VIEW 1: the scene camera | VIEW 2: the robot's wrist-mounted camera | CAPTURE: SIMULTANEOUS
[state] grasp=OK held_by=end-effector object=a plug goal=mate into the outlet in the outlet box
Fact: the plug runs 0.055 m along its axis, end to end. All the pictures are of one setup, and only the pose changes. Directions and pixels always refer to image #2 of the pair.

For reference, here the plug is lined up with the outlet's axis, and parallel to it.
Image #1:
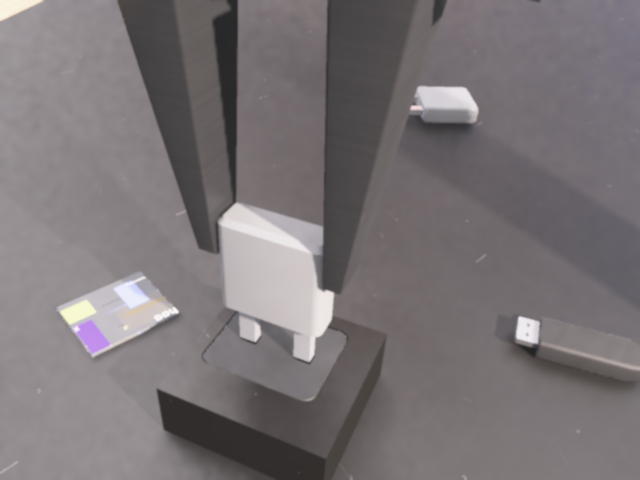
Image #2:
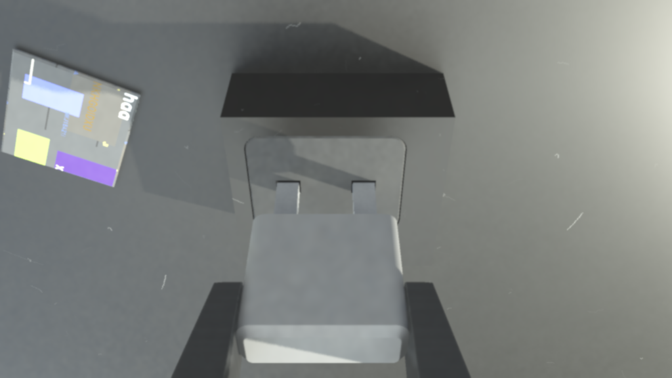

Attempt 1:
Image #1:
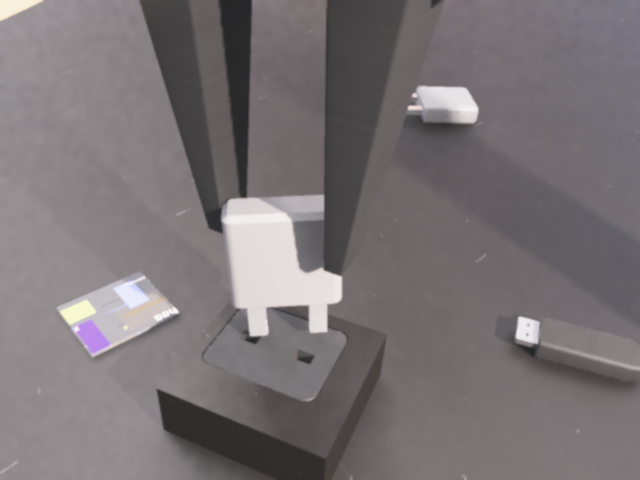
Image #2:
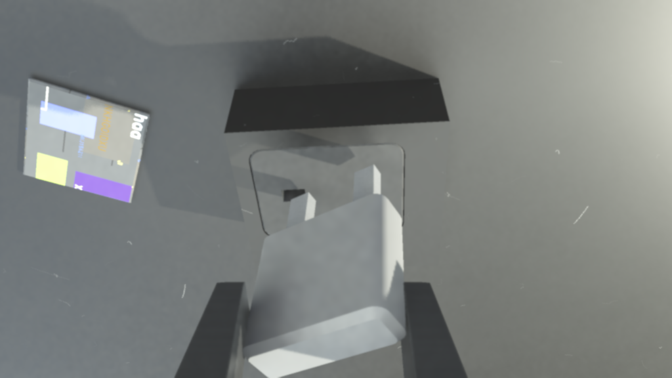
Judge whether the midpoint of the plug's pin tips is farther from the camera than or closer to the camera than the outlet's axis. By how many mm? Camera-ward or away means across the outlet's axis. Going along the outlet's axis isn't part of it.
Closer, 6.2 mm
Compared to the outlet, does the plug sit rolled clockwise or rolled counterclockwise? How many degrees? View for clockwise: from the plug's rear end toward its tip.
Counterclockwise, 28°
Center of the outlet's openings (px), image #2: [329, 193]
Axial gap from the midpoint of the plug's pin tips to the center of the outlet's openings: 3.5 mm

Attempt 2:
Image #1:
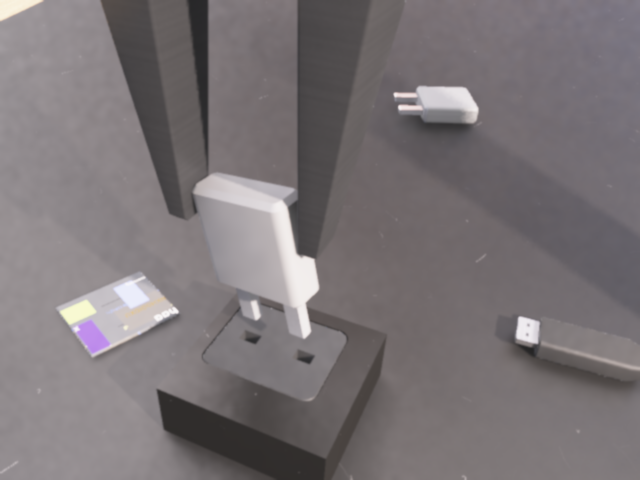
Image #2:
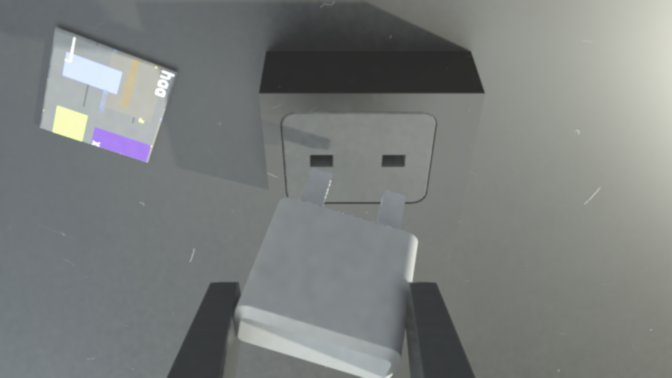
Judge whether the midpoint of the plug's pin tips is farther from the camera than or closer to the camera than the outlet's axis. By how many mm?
Closer, 0.1 mm
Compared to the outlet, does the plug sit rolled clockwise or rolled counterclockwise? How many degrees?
Clockwise, 12°
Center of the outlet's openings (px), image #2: [357, 161]
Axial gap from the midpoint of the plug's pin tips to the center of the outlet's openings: 11.2 mm

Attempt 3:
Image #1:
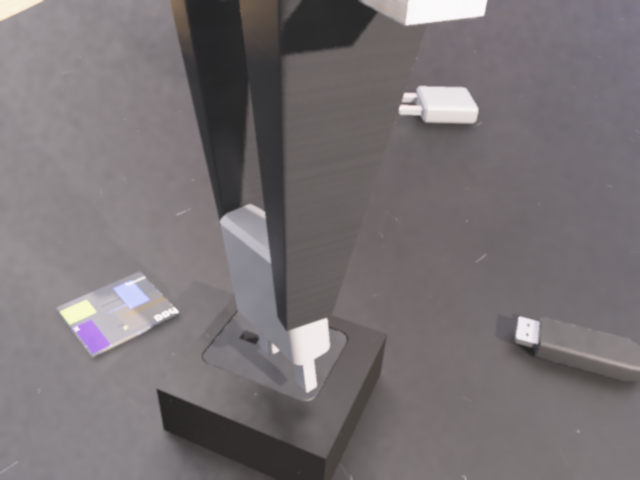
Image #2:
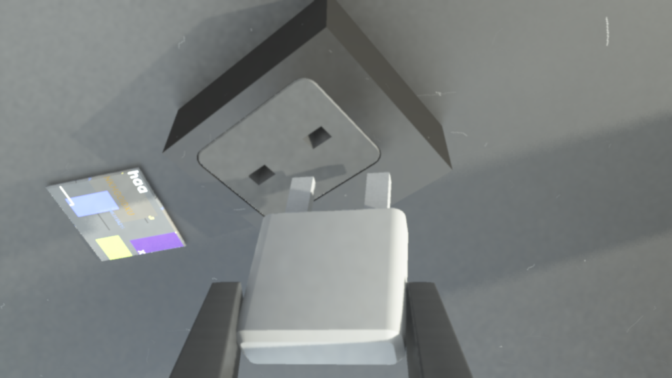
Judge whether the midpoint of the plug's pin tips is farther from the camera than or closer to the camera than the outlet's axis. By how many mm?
Farther, 2.0 mm
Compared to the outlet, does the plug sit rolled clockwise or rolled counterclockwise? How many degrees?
Clockwise, 29°
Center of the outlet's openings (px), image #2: [288, 156]
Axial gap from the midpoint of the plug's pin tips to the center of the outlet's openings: 6.5 mm

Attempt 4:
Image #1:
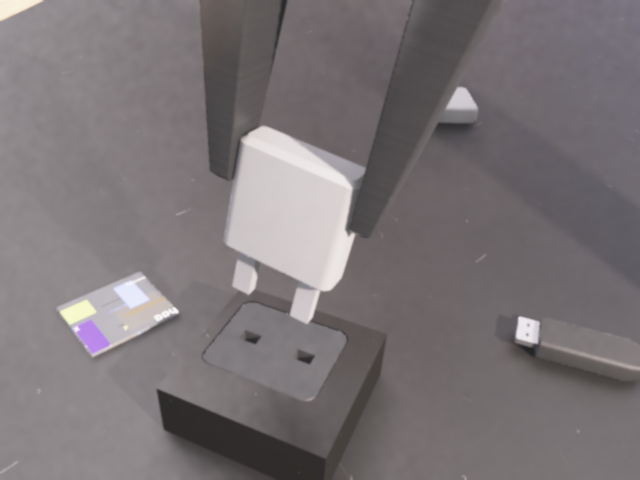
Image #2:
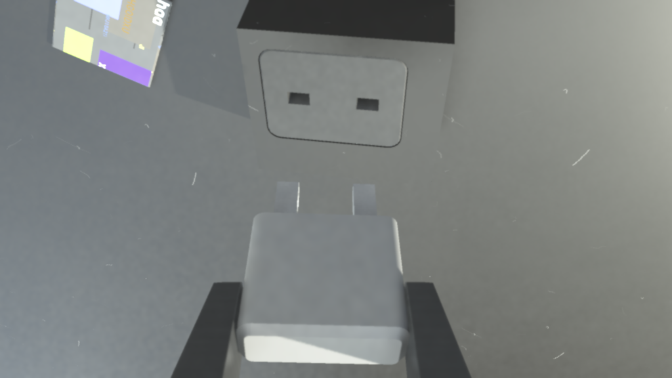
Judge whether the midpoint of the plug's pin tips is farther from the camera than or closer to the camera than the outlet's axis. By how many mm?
Farther, 7.4 mm
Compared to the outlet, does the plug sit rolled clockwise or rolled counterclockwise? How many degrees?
Clockwise, 2°
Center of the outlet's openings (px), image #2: [332, 101]
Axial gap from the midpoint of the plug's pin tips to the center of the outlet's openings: 29.2 mm
